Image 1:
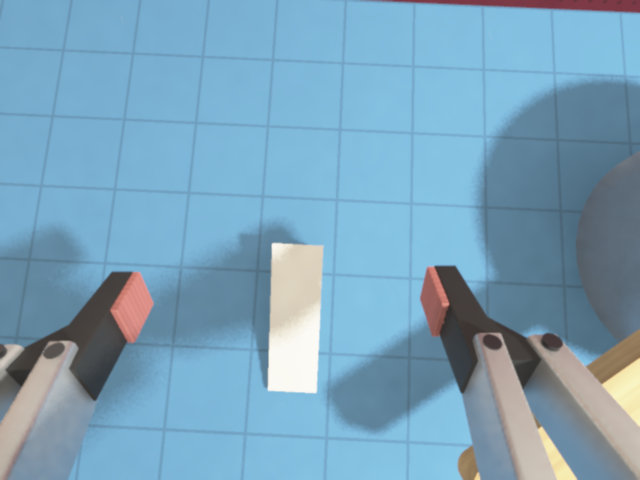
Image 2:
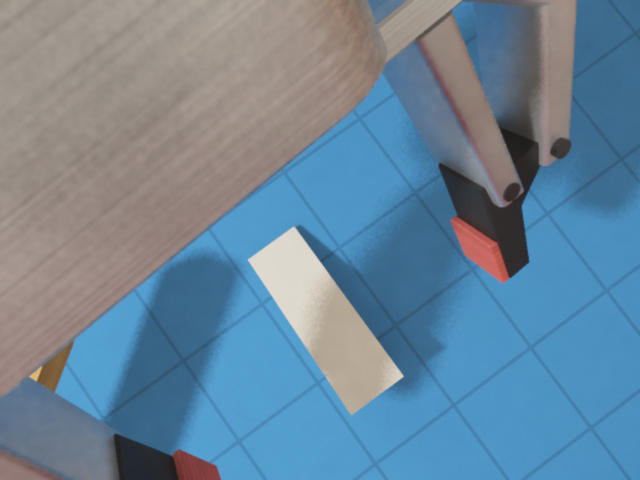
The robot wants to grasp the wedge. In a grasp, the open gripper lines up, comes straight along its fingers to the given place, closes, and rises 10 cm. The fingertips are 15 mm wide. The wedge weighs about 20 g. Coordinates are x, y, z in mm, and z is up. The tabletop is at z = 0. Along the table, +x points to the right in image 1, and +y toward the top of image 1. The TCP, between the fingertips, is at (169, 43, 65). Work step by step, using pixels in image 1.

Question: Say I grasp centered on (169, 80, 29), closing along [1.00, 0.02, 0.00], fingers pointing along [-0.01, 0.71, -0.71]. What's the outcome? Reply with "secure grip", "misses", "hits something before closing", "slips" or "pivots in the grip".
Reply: Open fingertips: (190, 207) and (394, 203)
Their height above the table: 29 mm
Way in: clear.
Between the pads: nothing. They close 8 mm to the side of it.
Answer: misses
